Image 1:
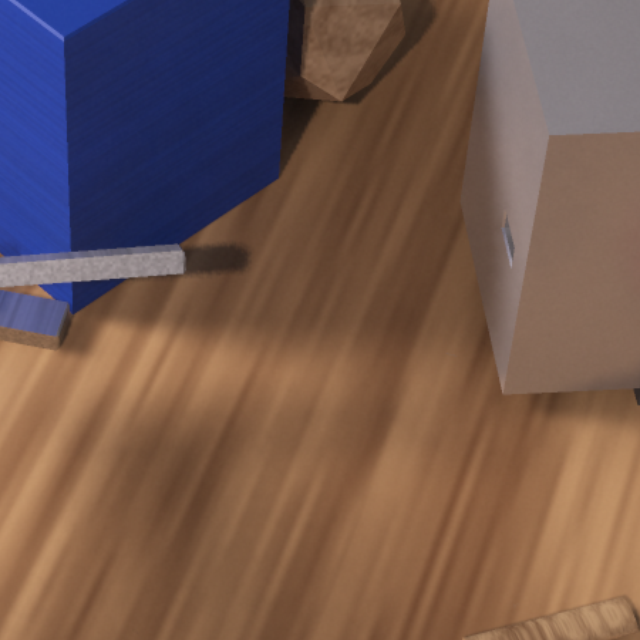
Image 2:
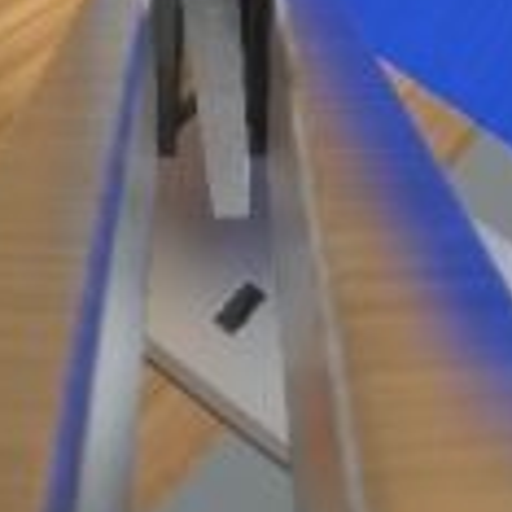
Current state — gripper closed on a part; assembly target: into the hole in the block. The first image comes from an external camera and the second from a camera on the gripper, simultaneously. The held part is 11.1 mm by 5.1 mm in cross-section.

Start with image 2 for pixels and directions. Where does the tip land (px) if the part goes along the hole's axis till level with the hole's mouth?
(232, 302)
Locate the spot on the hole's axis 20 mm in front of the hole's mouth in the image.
(240, 281)
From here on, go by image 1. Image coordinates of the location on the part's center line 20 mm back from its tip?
(93, 265)
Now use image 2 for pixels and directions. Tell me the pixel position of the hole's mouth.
(240, 306)
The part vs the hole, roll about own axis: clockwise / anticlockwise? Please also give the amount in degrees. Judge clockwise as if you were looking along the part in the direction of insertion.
39° anticlockwise
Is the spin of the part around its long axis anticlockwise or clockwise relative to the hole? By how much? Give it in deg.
39° anticlockwise
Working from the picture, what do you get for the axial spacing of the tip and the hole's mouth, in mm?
72.5
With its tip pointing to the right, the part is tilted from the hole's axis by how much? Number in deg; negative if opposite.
2
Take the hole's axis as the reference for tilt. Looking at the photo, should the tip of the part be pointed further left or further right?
It should be pointed further left.
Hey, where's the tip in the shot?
(231, 180)
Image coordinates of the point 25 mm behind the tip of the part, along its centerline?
(225, 115)
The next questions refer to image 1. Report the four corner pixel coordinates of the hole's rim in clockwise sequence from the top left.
(505, 210), (513, 248), (510, 265), (502, 227)
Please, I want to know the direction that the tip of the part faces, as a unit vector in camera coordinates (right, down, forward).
[1.00, -0.07, 0.07]
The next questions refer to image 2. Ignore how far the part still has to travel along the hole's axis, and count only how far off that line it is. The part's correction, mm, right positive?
1.6 mm
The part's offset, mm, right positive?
-1.6 mm
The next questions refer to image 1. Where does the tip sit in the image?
(183, 258)
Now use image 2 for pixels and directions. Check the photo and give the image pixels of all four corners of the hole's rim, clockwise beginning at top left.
(246, 277), (268, 293), (233, 335), (211, 319)
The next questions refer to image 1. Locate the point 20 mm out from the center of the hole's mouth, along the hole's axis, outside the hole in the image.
(418, 241)
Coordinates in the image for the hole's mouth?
(507, 237)
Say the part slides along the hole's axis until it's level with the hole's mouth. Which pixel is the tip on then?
(507, 244)
